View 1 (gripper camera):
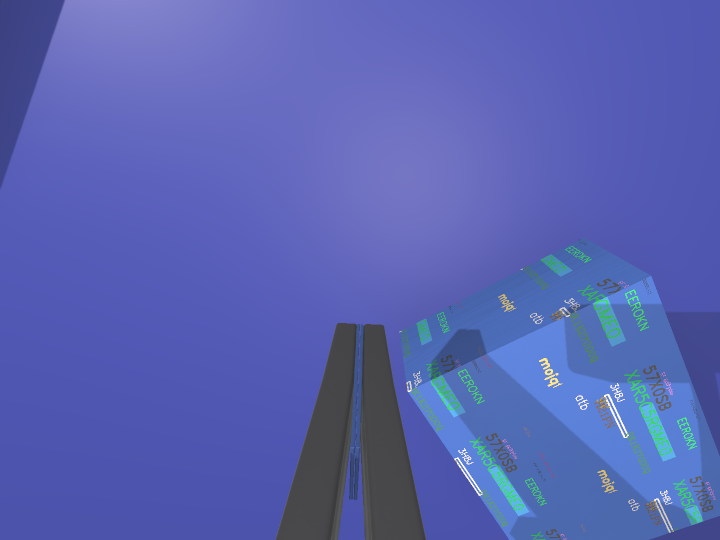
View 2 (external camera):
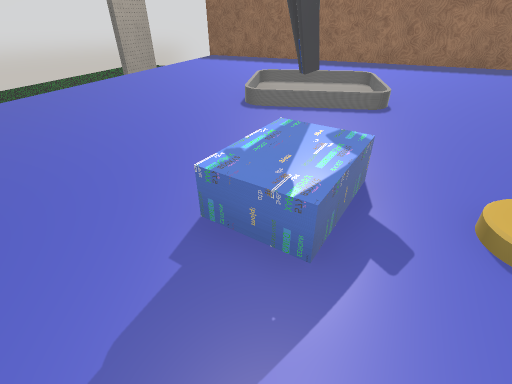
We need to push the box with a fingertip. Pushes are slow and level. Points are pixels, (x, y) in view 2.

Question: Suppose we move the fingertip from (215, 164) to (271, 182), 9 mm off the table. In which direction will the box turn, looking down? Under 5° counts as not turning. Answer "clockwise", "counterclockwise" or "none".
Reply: none
